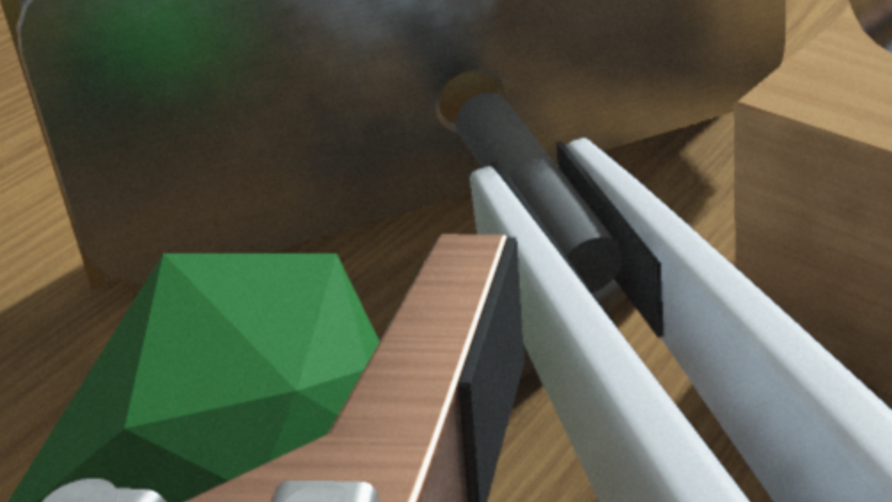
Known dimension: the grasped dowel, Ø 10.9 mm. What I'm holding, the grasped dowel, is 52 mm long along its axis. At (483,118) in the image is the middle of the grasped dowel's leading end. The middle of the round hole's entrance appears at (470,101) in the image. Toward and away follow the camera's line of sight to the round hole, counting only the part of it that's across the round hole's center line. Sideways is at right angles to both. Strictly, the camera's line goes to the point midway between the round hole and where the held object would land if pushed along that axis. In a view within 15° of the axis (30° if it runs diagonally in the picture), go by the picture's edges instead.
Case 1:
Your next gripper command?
It's lined up and straight, so slide it straight in.
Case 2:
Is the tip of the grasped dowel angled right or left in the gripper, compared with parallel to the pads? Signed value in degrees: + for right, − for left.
0
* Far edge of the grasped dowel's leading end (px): (496,136)
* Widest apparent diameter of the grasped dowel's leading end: 58 px
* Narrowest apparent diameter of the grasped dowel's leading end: 46 px
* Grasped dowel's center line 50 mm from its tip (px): (587,260)
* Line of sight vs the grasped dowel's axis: 35 deg
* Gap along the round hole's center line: 7.7 mm
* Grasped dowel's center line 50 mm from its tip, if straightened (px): (586,260)
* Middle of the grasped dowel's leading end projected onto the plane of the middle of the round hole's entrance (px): (470,100)
